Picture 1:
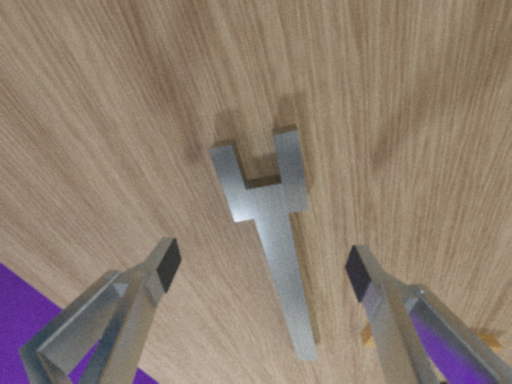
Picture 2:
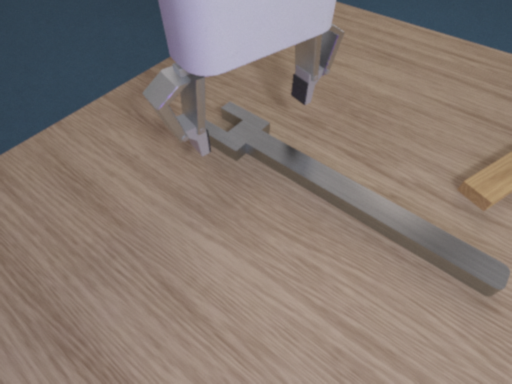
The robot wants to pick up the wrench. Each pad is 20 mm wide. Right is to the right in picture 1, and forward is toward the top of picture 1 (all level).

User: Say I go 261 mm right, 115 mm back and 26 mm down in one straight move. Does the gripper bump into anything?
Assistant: No.
